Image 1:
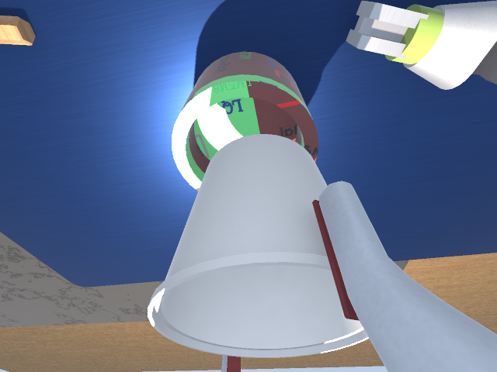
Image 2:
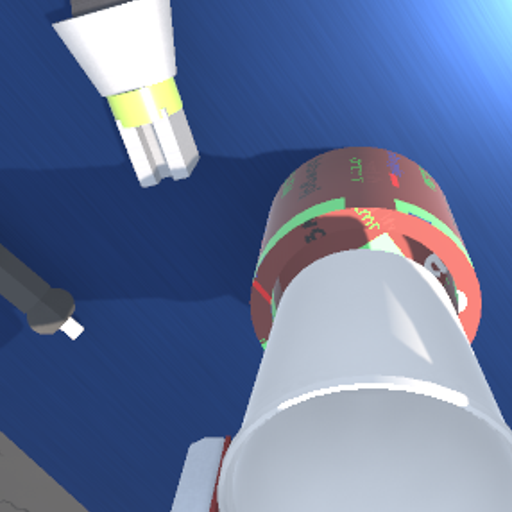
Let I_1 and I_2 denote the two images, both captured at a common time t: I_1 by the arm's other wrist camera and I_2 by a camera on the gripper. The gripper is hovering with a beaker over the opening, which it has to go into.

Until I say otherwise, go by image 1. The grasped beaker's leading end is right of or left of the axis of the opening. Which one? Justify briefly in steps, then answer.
Leading end at [261, 183], opening at [245, 156]
Gap along the axis ≈ 17.9 mm
Pushed straight in, it lands at [259, 160]
Its miss has a component of 14.8 px right
Scale that way ≈ 2.06 px/mm
Offset = 14.8 / 2.06 = 7.2 mm
Answer: right
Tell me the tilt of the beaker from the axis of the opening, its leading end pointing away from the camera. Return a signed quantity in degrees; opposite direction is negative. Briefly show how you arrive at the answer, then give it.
Leading end at [261, 183]
50 mm back along its center line: [268, 303]
If it were straight, that would be at [268, 303]
The difference has a component of 0.3 px towards the camera
At about 1.57 px/mm, that's 0.3 / 1.57 = 0.2 mm
Its back end leans asin(0.2 / 50) = 0° that way
Answer: 0
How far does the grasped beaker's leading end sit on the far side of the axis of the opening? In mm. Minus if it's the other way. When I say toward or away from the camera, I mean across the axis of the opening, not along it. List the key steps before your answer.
Image 1: leading end at [261, 183], opening at [245, 156]
Image 2: leading end at [364, 326], opening at [364, 310]
Let g be the gap along the axis, d the offset away from image 1's camera, and s the offset to the right in image 1
s ≈ 7.2 mm
In image 1 it looks 11.7 mm out along the axis: 0.56 g + 0.83 d - 0.05 s = 11.7
In image 2 it looks 4.1 mm out along the axis: 0.58 g - 0.29 d - 0.76 s = 4.1
Solving: g = 17.8 mm, d = 2.5 mm
Answer: 2.5
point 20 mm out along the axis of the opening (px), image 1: [244, 182]
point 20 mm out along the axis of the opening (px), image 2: [367, 354]
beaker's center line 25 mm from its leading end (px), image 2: [368, 392]
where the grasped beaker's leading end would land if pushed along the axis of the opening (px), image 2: [362, 289]
